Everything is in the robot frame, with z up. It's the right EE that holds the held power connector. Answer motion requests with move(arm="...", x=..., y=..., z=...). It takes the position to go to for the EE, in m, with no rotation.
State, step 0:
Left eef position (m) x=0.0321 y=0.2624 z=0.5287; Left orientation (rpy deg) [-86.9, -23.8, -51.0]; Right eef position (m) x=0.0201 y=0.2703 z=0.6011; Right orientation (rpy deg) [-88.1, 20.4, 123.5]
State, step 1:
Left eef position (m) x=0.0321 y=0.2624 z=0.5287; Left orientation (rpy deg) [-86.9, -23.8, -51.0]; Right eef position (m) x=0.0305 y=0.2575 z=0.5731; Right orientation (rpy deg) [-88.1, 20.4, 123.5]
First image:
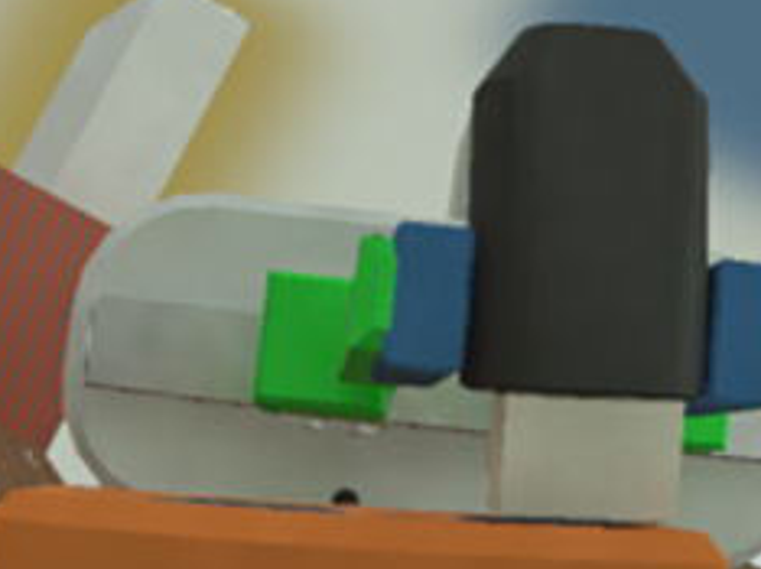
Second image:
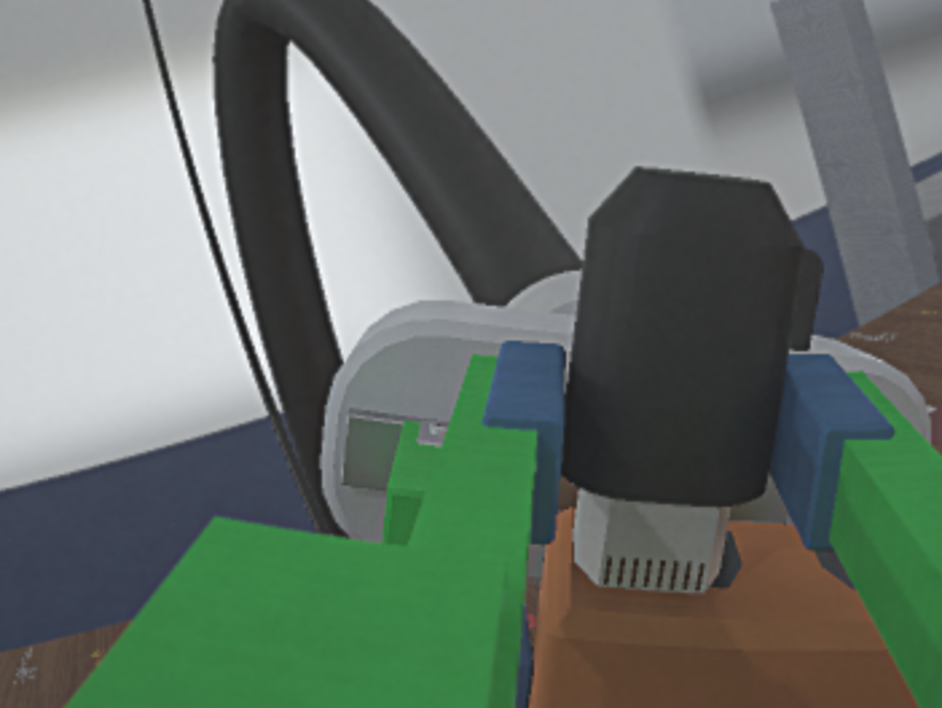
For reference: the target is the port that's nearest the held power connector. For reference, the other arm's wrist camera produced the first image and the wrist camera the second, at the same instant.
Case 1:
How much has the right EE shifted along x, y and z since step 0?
x=0.0104 y=-0.0128 z=-0.0280

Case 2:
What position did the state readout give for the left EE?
x=0.0321 y=0.2624 z=0.5287
